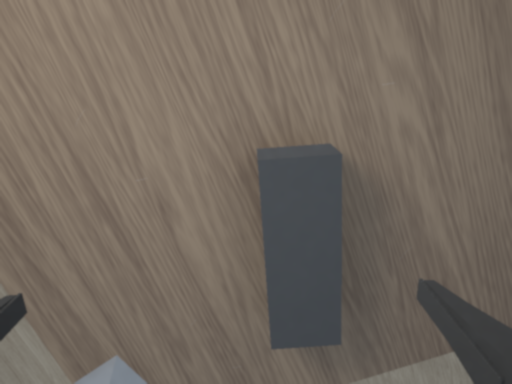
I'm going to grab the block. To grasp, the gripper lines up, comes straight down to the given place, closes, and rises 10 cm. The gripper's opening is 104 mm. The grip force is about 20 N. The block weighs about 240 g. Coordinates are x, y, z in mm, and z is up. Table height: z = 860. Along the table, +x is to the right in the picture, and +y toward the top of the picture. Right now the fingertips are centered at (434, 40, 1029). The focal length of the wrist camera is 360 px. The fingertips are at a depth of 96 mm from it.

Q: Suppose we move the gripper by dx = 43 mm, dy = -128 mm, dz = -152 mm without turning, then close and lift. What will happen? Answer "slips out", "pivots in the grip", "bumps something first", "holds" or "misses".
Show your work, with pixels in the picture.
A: Open fingertips: (230, 324) and (364, 319)
Their height above the table: 18 mm
Way in: clear.
The fingers overlap it by 17 mm from their tips.
Width at the pads: 51 mm
Once gripped, the pads press on it head-on.
Weight: about 240 g
Center of mass: (300, 249), 63 mm horizontally from the middle of where it's gripped
The pads can hold that.
Answer: holds

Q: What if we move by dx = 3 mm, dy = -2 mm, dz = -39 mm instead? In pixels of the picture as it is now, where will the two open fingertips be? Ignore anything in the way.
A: (98, 242) and (378, 231)

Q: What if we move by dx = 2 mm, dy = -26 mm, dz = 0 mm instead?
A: (51, 378) and (412, 364)

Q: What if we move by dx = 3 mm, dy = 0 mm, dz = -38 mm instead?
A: (94, 239) and (378, 229)

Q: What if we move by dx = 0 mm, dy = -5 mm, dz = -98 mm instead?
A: (137, 197) and (334, 190)
